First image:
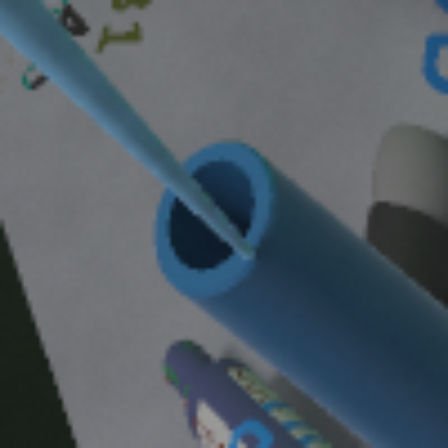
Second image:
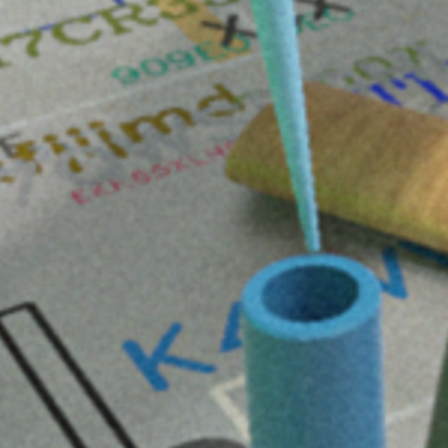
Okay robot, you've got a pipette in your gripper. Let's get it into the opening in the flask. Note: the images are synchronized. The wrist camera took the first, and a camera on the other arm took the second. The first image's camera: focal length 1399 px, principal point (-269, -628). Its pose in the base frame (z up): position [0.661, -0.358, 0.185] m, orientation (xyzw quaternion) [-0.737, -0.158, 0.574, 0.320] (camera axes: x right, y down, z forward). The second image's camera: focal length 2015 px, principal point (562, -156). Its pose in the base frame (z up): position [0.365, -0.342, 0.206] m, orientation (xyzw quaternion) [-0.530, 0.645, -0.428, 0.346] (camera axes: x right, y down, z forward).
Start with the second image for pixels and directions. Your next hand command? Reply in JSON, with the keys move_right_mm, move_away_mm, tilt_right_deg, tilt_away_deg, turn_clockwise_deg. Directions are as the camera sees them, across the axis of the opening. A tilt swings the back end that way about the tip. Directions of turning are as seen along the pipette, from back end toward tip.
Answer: {"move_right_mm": -0.5, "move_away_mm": -7.1, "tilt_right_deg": 6, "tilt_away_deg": -2, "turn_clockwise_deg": 0}
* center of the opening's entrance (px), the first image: (210, 213)
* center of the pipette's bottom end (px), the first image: (249, 254)
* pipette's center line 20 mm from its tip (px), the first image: (108, 107)
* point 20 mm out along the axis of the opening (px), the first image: (58, 89)
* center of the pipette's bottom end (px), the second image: (313, 248)
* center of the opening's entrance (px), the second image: (310, 293)
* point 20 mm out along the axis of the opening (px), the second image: (302, 124)
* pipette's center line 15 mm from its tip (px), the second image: (292, 124)
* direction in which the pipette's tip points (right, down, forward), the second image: [0.10, 0.92, 0.37]
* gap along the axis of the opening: 0.6 mm
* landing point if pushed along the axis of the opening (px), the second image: (314, 253)
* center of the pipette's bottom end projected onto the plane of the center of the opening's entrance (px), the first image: (253, 258)
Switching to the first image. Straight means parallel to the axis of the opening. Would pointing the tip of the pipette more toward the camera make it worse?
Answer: No
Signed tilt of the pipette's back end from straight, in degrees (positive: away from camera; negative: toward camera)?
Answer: -2°
